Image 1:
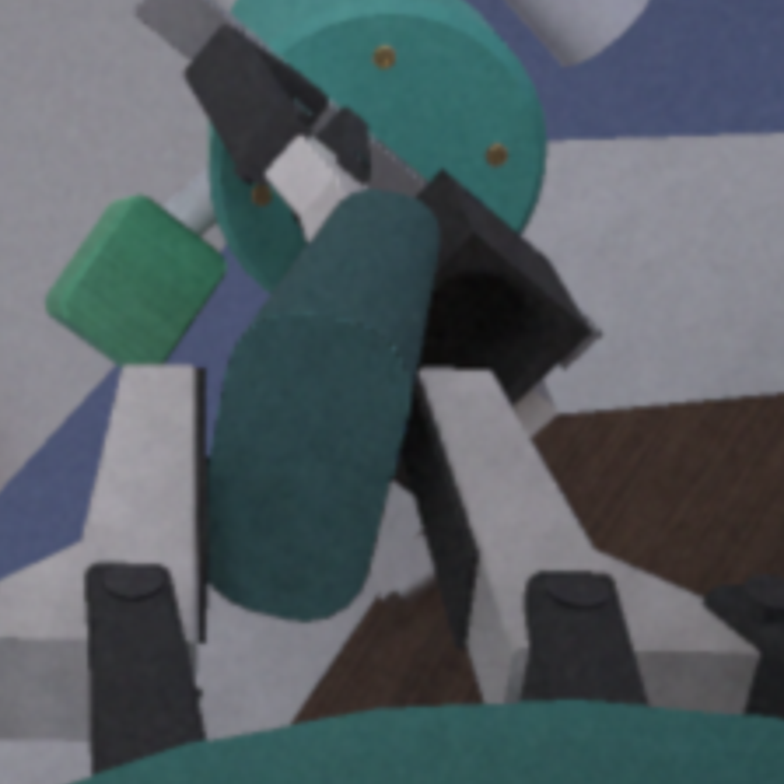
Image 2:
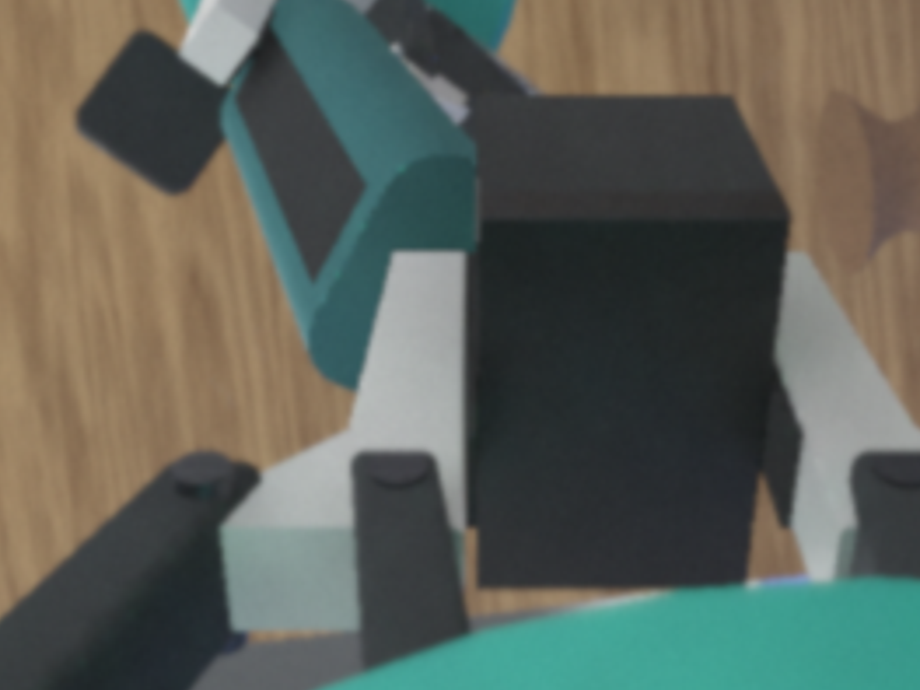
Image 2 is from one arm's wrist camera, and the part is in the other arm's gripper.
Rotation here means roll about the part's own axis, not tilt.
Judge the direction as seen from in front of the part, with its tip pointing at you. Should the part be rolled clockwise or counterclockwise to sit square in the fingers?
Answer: clockwise

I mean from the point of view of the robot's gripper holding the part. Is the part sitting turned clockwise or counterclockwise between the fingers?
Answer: clockwise
